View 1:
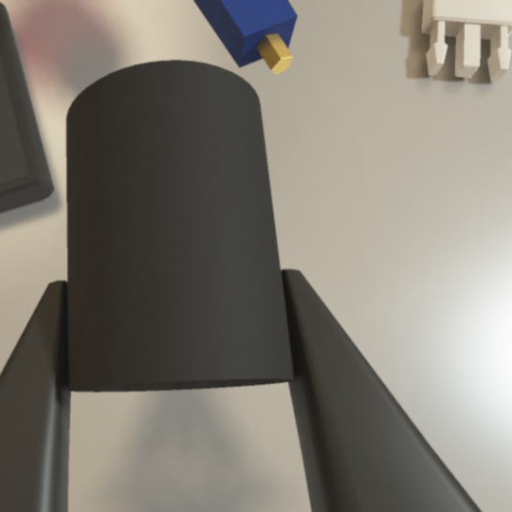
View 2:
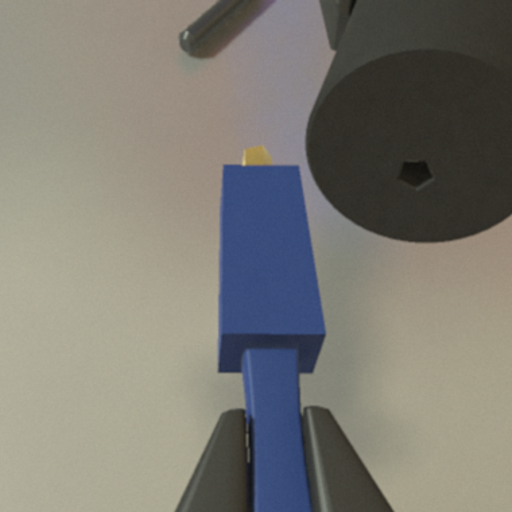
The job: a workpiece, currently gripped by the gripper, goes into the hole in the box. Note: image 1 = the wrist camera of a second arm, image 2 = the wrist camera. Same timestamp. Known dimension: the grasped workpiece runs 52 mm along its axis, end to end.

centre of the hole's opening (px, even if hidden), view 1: (160,129)
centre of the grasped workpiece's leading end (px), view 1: (282,65)
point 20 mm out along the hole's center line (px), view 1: (154,34)
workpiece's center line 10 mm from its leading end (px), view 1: (255,25)
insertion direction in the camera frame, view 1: [0.04, 0.97, -0.26]
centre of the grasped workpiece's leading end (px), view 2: (256,156)
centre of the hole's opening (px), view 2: (415,174)
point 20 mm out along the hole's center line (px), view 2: (389,273)
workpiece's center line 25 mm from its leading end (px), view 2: (266,305)
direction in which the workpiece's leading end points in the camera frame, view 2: [-0.01, -0.88, 0.47]
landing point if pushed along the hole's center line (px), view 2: (273,119)
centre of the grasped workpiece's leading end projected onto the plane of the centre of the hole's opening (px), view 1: (288,109)
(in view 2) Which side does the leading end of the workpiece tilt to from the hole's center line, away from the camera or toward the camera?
toward
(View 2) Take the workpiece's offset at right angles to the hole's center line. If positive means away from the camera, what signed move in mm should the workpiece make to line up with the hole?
+1.6 mm
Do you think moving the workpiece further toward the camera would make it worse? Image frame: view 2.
Yes
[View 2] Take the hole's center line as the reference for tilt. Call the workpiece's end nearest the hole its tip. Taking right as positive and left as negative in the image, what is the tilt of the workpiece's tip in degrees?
-20°
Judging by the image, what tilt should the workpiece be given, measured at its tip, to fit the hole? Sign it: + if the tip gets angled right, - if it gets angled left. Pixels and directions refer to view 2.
20°
